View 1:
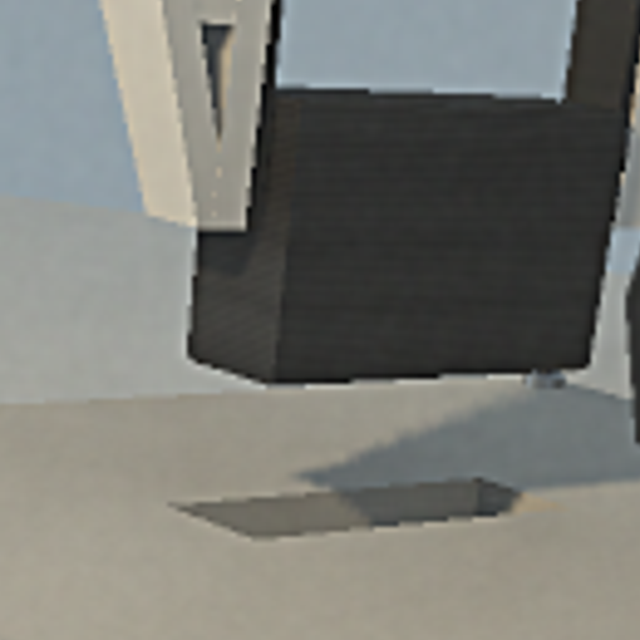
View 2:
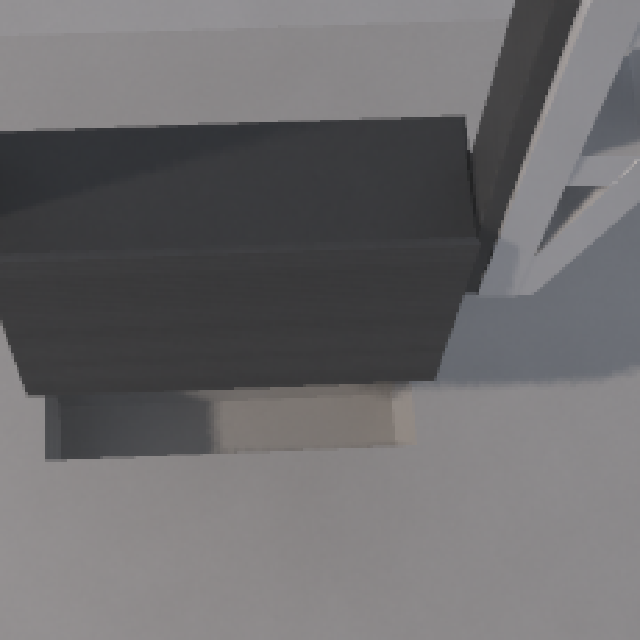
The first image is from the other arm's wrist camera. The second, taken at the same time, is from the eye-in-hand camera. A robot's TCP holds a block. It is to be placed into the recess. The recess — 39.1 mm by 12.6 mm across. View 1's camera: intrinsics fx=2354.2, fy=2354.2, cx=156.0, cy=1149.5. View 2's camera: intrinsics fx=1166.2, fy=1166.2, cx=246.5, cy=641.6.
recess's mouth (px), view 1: (375, 506)
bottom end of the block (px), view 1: (393, 366)
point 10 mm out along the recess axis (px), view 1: (390, 395)
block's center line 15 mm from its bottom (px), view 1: (416, 187)
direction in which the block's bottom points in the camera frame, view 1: [-0.08, 0.88, 0.47]
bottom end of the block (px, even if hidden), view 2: (229, 335)
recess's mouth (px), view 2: (228, 398)
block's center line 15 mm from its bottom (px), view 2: (228, 240)
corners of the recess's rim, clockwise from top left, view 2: (43, 353), (406, 338), (417, 445), (44, 460)
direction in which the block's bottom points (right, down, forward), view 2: [-0.01, 0.27, 0.96]
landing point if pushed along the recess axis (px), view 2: (229, 397)
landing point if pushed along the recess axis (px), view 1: (375, 506)

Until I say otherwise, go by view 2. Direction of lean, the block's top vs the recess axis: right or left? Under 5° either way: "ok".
ok

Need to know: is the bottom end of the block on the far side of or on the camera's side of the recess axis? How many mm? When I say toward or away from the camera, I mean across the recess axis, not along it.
0.1 mm to the far side

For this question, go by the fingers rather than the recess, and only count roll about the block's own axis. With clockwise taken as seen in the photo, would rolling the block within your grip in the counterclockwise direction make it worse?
Yes

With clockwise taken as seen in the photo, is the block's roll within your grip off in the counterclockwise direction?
Yes

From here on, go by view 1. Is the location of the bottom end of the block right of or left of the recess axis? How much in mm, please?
0.0 mm
